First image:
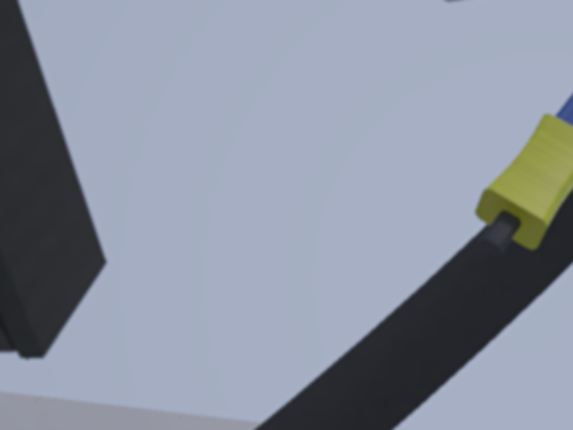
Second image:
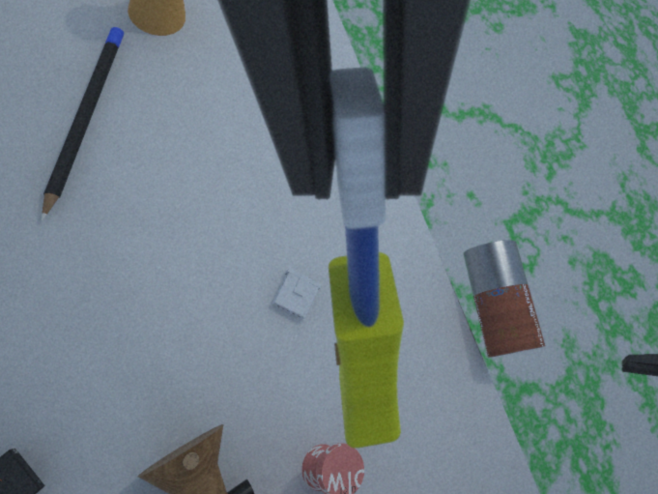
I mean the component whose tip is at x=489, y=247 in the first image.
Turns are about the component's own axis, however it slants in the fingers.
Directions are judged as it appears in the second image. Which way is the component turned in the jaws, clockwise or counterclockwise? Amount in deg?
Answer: counterclockwise, 10 deg
